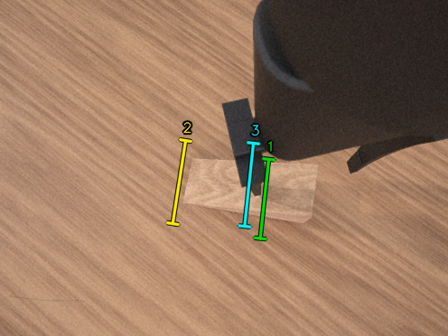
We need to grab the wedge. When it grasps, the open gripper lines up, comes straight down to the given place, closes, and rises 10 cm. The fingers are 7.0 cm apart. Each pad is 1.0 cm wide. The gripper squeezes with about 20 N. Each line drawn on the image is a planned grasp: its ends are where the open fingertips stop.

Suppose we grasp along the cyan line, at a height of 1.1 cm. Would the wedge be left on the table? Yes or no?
No
